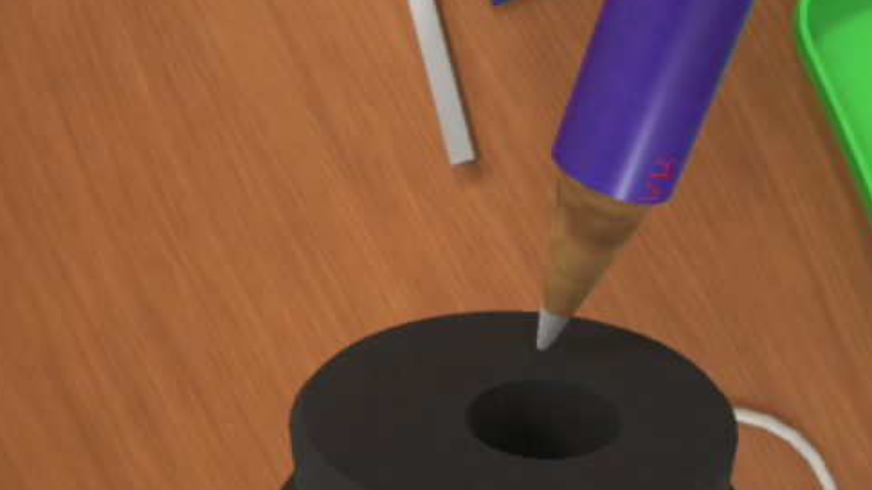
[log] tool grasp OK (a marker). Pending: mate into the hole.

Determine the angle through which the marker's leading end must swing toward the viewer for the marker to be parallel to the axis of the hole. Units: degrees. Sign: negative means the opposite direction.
12
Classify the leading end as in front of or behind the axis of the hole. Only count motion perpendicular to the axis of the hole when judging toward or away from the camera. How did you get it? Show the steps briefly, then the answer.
Leading end at (541, 346), hole at (543, 416)
Gap along the axis ≈ 0.4 mm
Pushed straight in, it lands at (541, 349)
Its miss has a component of 66.7 px away from the viewer
Scale that way ≈ 3.29 px/mm
Offset = 66.7 / 3.29 = 20.3 mm
=> Behind
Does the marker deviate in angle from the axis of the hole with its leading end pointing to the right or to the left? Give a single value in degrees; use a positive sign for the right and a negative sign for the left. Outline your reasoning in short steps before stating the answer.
Leading end at (541, 346)
50 mm back along its center line: (663, 39)
If it were straight, that would be at (554, 8)
The difference has a component of 105.4 px to the right
At about 7.72 px/mm, that's 105.4 / 7.72 = 13.7 mm
Its back end leans asin(13.7 / 50) = 16° that way, so its leading end points to the left
=> -16
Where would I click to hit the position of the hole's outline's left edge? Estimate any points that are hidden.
(465, 412)
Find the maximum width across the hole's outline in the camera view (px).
156 px
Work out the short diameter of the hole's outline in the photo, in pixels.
79 px
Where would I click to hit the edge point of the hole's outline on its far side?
(545, 380)
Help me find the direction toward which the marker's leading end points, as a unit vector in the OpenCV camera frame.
[-0.28, 0.78, 0.55]
